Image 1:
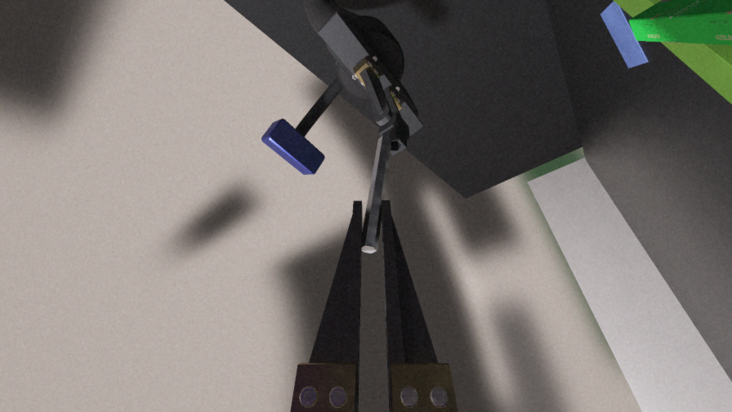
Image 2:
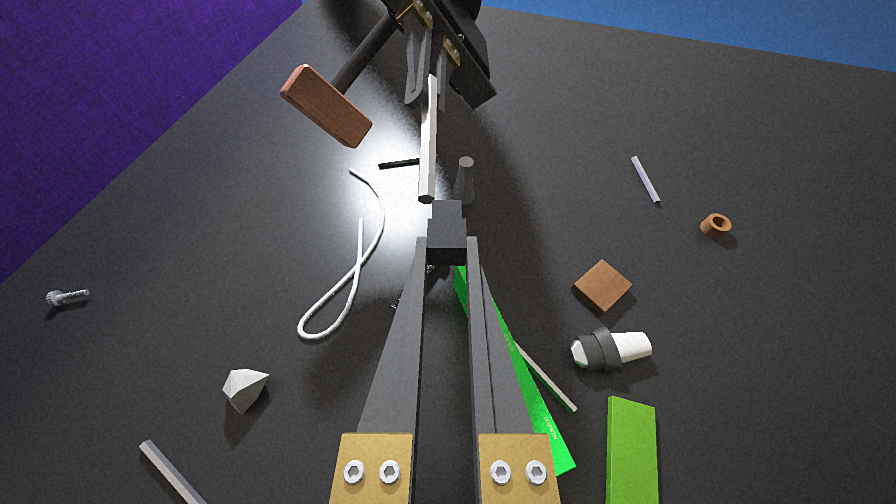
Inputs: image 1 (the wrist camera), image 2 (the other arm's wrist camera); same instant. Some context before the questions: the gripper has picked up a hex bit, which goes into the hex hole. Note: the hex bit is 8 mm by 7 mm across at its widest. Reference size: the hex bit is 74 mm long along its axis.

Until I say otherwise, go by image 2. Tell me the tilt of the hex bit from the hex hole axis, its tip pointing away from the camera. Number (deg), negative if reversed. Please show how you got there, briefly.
Tip at (426, 200)
50 mm back along its center line: (428, 113)
If it were straight, that would be at (429, 122)
The difference has a component of 8.5 px towards the camera
At about 1.68 px/mm, that's 8.5 / 1.68 = 5.1 mm
Its tail end leans asin(5.1 / 50) = 6° that way, so its tip points away from the camera
Answer: 6
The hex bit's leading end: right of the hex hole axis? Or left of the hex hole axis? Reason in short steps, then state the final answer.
Tip at (426, 200), hex hole at (446, 207)
Gap along the axis ≈ 3.2 mm
Pushed straight in, it lands at (425, 206)
Its miss has a component of 21.1 px left
Scale that way ≈ 2.38 px/mm
Offset = 21.1 / 2.38 = 8.9 mm
Answer: Left
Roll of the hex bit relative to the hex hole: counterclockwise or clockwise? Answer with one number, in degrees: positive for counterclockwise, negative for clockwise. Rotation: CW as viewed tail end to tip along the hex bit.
-18
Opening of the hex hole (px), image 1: (394, 146)
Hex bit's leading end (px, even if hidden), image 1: (385, 140)
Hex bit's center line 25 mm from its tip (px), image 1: (380, 170)
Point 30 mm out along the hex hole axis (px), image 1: (394, 179)
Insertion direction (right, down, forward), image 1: [0.06, -0.73, 0.68]
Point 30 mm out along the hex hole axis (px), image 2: (447, 156)
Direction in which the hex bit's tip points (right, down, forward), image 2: [0.00, 0.90, -0.44]
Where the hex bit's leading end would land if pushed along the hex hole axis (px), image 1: (385, 137)
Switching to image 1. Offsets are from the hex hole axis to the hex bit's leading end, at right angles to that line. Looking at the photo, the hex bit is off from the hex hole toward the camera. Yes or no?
Yes
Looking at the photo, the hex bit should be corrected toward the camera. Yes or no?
No
